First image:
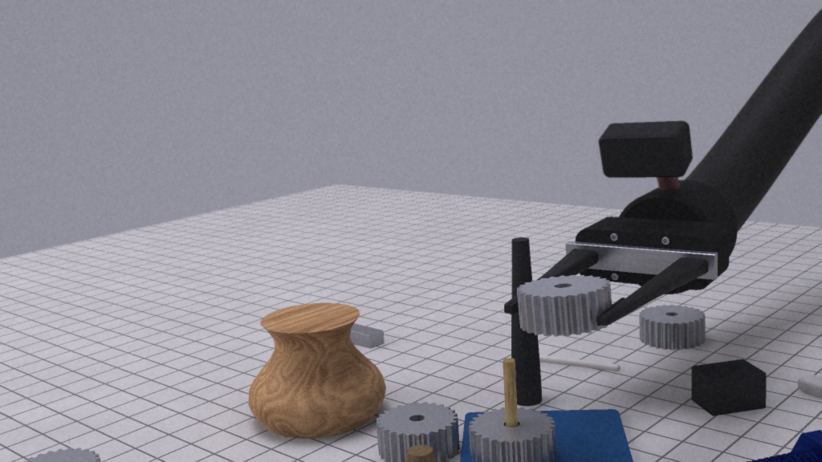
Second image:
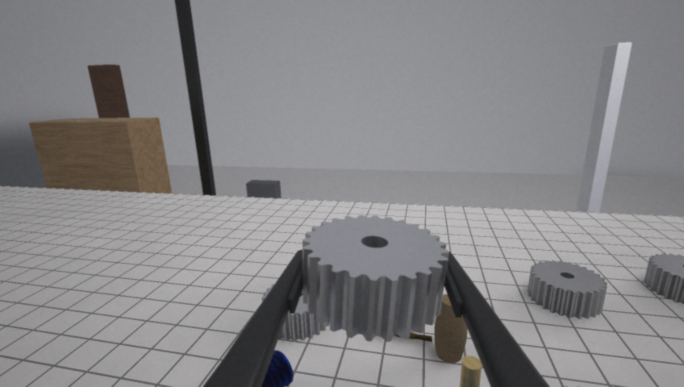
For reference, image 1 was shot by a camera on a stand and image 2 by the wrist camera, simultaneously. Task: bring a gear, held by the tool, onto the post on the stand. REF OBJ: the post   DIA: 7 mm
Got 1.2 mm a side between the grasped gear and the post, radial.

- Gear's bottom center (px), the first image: (566, 323)
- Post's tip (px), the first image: (508, 360)
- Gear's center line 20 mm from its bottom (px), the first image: (563, 287)
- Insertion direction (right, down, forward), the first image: [0.07, 0.98, 0.21]
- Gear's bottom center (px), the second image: (370, 293)
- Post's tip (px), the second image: (471, 362)
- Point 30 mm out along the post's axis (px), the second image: (478, 292)
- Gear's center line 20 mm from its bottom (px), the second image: (374, 244)
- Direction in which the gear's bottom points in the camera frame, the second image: [-0.04, 0.95, 0.31]
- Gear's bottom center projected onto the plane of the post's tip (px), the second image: (371, 355)
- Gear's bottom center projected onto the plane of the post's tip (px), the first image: (567, 370)
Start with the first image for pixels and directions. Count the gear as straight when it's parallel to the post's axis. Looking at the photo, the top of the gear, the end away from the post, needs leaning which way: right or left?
right
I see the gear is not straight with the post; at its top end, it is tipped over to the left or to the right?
It is tipped to the left.
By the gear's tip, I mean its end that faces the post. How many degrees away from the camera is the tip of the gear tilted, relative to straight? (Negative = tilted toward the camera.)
-3°
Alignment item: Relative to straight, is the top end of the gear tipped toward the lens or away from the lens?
The top end is tipped 3° away from the lens.
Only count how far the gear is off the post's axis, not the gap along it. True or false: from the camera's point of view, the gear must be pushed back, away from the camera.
True
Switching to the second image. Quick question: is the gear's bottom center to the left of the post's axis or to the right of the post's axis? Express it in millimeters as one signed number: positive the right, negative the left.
-37
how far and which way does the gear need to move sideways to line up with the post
37 mm right
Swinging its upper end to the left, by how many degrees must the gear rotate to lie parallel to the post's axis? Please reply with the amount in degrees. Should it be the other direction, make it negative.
+4
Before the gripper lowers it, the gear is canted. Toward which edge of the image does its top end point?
Right
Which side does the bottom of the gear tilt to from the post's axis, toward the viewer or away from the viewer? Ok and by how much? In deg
0°
